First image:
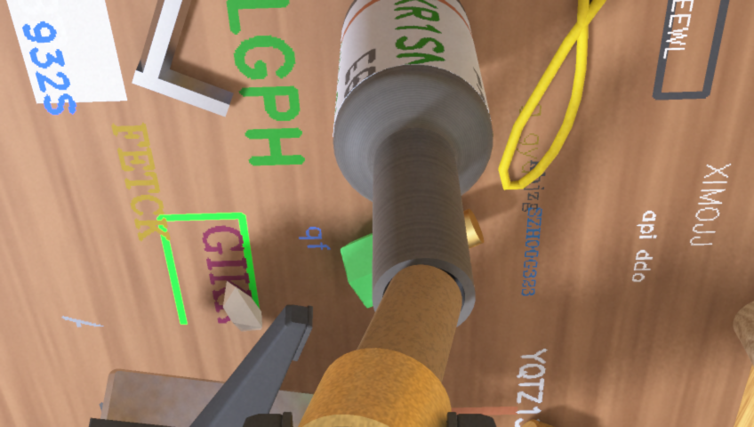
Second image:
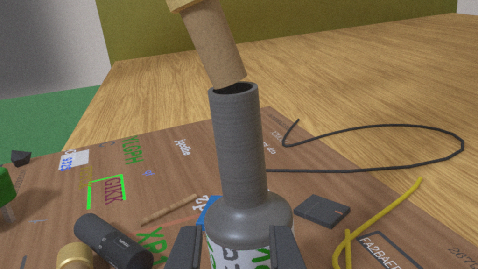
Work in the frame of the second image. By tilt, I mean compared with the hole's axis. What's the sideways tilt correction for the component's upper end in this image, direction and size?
Right, 16°

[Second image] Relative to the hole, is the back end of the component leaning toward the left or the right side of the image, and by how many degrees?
Toward the left side, 16 degrees

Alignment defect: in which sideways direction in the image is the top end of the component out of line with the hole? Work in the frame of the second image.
Left

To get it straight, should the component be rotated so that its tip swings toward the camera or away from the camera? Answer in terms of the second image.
Away from the camera

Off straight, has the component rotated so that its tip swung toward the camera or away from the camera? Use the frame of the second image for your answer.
Toward the camera

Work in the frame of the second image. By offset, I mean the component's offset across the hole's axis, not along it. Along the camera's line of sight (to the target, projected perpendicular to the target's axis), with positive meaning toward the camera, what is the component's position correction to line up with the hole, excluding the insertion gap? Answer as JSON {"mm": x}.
{"mm": 1.9}
